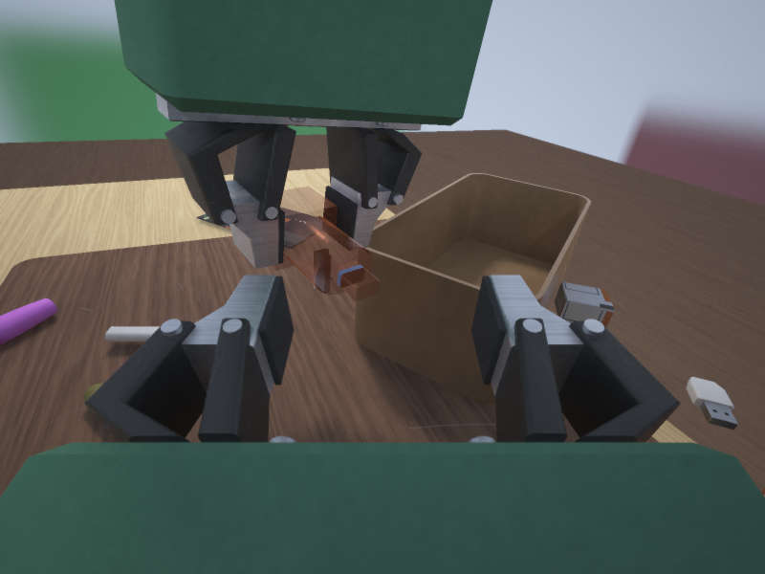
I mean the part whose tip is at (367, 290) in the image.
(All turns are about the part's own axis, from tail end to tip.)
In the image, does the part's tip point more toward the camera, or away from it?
Toward
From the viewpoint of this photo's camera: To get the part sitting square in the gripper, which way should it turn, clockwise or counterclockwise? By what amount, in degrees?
5 deg clockwise
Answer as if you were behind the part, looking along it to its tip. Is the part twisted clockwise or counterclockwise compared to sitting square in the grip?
Clockwise
